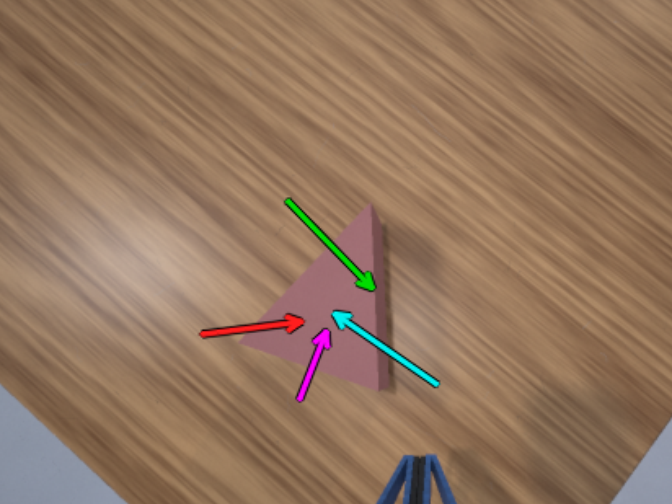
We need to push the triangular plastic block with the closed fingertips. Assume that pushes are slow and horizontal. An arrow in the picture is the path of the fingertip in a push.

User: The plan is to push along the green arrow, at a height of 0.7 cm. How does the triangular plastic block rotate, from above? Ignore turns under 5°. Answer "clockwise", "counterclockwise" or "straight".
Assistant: clockwise
